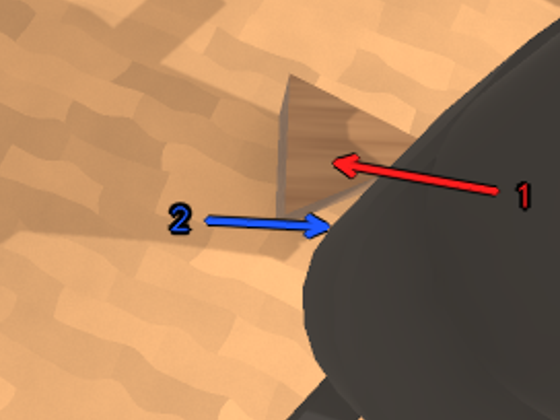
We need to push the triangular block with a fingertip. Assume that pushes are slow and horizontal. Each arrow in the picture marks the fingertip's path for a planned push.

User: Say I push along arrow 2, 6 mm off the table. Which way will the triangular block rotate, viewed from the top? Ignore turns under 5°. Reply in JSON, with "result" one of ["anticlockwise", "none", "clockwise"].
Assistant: {"result": "anticlockwise"}
